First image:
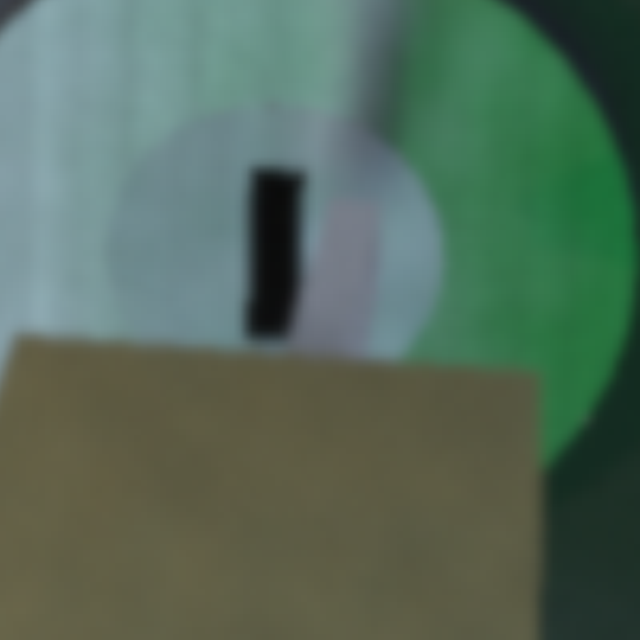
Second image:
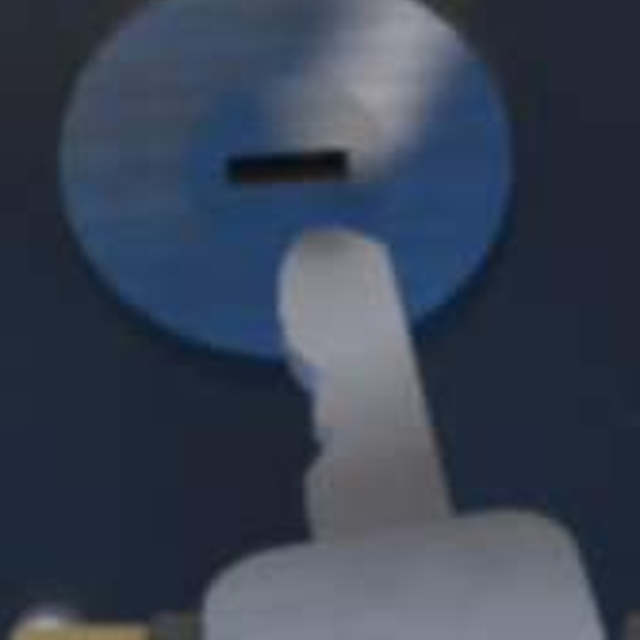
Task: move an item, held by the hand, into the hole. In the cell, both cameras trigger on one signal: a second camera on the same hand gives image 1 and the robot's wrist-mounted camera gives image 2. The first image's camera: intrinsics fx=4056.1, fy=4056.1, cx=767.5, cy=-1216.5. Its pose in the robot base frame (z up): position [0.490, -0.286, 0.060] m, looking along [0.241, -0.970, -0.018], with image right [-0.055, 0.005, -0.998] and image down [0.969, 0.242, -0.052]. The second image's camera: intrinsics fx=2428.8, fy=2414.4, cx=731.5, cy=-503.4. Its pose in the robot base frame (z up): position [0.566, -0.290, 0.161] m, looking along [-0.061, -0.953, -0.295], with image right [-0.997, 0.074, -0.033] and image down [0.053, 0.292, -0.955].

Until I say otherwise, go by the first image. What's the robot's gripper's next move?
Tilt the item's tail end 3° right and 11° away from the camera, pivoting on its leading end. Turn it 2° counterclockwise, as seen from its tail end. Move the item 3 mm left and 3 mm away from the camera. Then push it straight in.
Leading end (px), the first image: [355, 263]
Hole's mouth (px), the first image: [274, 254]
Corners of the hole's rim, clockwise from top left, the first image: [248, 165], [306, 168], [300, 342], [243, 339]
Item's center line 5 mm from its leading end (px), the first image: [340, 318]
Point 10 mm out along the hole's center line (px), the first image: [245, 409]
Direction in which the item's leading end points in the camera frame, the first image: [0.01, -0.05, 1.00]
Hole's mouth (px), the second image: [287, 167]
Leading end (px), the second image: [320, 242]
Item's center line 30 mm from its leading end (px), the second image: [383, 549]
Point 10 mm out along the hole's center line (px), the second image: [272, 257]
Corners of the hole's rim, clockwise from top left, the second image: [224, 156], [347, 147], [350, 177], [228, 186]
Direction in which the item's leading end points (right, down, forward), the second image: [-0.27, -0.25, 0.93]
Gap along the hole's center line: 4 mm
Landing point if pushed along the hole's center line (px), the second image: [325, 210]
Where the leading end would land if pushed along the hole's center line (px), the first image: [363, 211]
